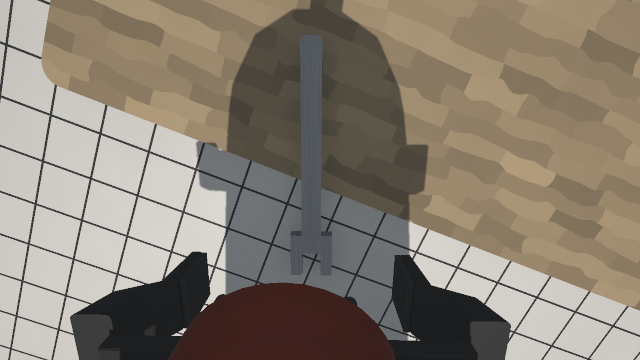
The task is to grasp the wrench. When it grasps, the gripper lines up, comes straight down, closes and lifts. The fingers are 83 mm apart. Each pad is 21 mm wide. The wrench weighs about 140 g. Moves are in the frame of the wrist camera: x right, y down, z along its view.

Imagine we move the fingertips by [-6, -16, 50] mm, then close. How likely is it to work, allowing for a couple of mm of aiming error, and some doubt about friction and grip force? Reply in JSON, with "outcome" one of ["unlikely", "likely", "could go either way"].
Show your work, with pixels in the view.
Open fingertips: [229, 222] and [364, 224]
Their height above the table: 28 mm
Way in: clear.
Between the pads: nothing. They close 20 mm short of it.
Answer: {"outcome": "unlikely"}

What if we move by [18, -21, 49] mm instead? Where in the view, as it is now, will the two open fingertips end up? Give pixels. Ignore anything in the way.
[267, 214] and [404, 216]

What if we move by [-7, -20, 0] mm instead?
[194, 228] and [377, 231]

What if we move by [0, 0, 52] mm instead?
[238, 248] and [373, 250]

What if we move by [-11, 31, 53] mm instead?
[222, 297] and [355, 299]

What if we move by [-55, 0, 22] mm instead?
[119, 260] and [277, 263]

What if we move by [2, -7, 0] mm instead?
[212, 258] and [396, 261]

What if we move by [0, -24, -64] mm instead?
[116, 254] and [454, 259]
